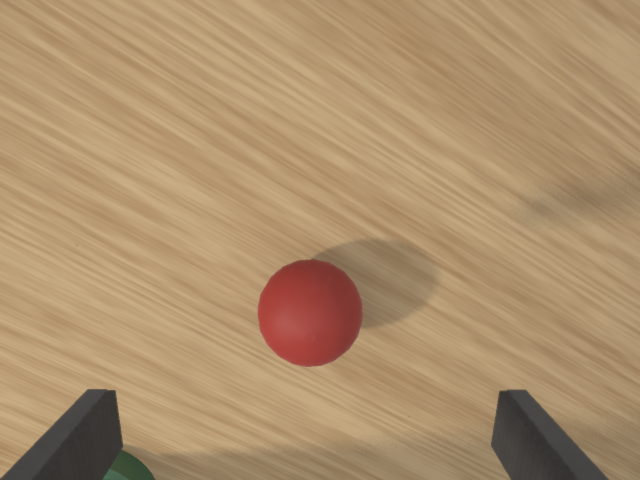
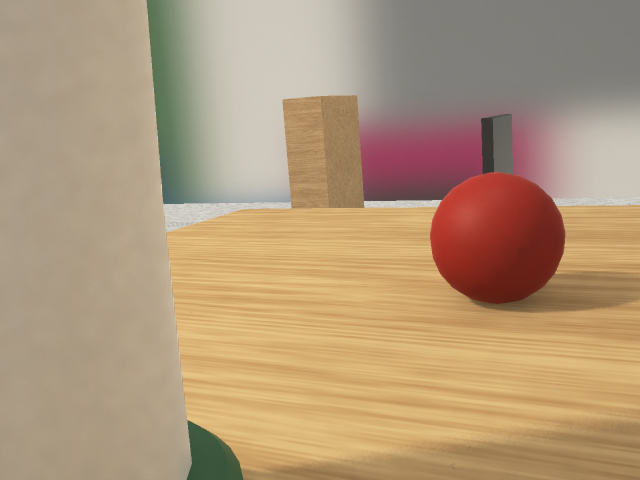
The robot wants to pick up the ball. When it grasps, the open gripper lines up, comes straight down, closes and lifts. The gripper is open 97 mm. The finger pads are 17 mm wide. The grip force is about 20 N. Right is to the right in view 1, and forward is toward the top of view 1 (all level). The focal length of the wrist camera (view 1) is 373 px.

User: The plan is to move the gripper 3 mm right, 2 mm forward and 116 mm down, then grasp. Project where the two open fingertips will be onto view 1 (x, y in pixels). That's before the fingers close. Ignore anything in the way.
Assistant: (228, 266) and (401, 268)

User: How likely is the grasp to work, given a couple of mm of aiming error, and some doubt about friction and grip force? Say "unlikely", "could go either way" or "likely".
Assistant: unlikely
